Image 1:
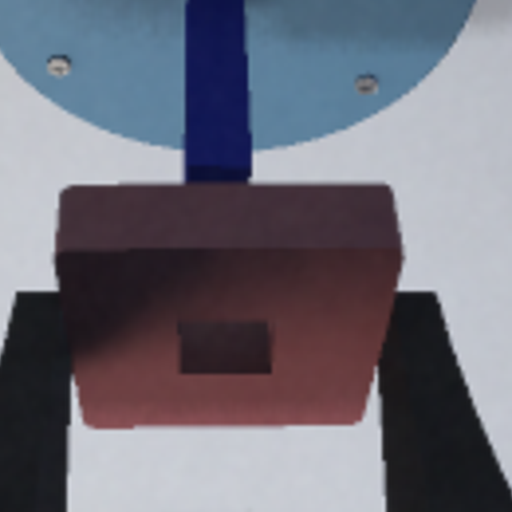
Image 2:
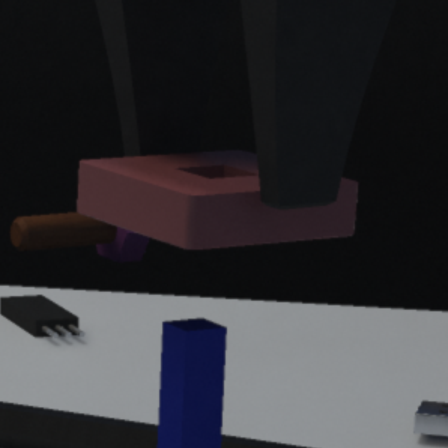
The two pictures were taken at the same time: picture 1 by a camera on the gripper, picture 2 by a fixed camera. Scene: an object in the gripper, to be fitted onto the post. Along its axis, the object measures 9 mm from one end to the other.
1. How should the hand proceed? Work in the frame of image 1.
Roll the object 5° clockwise, as seen from its tail end. Shift the object 2.7 mm away from the camera. Then slide it straight on.
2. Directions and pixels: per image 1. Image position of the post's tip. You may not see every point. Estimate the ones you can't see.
[217, 188]
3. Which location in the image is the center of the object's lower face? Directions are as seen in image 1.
[224, 284]
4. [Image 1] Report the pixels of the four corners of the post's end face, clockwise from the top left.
[187, 164], [252, 168], [245, 210], [183, 207]
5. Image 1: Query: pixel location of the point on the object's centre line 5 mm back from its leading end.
[225, 319]
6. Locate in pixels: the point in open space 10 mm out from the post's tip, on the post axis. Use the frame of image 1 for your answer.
[218, 249]
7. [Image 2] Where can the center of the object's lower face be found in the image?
[213, 223]
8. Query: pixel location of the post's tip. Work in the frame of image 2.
[194, 324]
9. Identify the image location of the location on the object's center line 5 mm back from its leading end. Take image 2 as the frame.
[215, 194]
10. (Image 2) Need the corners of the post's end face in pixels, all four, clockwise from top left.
[162, 321], [202, 317], [226, 327], [186, 331]
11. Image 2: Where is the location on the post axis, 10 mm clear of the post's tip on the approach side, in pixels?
[197, 267]
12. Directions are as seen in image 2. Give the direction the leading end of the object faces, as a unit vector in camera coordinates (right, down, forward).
[-0.03, 0.95, 0.31]
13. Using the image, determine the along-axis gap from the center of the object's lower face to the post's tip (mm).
17.4 mm
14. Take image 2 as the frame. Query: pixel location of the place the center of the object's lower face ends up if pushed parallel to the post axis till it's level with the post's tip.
[209, 323]
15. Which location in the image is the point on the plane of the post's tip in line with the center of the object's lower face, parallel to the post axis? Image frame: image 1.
[221, 173]
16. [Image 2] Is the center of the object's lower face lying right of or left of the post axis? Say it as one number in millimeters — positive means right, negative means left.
2.5
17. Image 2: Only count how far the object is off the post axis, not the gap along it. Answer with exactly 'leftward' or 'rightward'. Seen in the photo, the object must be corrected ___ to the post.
leftward
